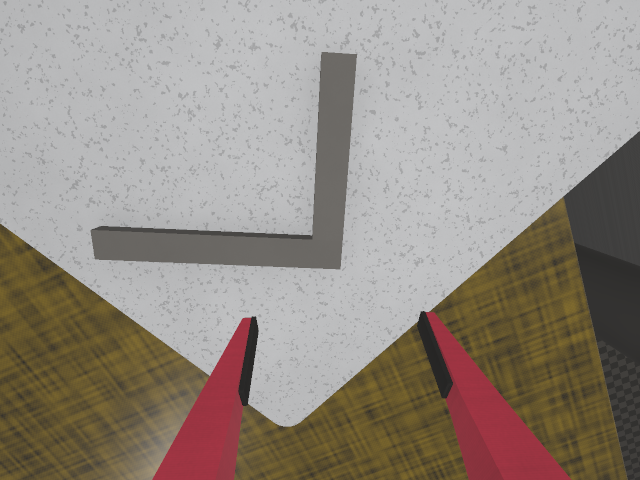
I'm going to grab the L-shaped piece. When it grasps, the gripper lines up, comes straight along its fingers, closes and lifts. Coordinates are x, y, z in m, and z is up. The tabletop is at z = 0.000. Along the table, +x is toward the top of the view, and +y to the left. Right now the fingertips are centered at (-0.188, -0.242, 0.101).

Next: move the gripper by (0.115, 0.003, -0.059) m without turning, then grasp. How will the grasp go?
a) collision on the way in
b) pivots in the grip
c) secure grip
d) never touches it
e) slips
d

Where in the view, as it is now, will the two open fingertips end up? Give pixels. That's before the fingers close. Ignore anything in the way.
(258, 54) and (394, 52)

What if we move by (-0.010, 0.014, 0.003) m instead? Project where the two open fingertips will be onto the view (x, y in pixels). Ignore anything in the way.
(223, 348) and (385, 343)

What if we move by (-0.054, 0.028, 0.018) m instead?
(189, 464) and (355, 457)
